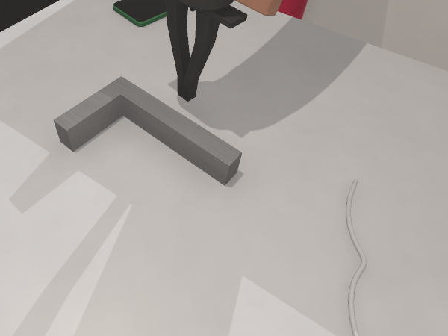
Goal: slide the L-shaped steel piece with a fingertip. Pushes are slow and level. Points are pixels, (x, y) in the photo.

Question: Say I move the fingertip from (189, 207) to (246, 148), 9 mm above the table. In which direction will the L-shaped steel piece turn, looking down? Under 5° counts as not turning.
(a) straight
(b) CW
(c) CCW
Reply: c
